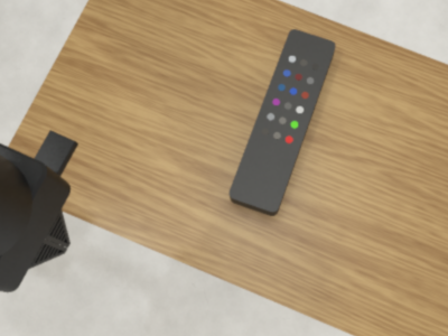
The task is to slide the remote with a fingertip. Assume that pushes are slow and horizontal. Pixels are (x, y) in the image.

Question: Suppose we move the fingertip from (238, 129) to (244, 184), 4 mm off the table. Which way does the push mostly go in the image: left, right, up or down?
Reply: down

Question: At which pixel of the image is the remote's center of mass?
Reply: (283, 120)

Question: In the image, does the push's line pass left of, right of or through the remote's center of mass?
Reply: Left of it

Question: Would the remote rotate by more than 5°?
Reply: Yes.
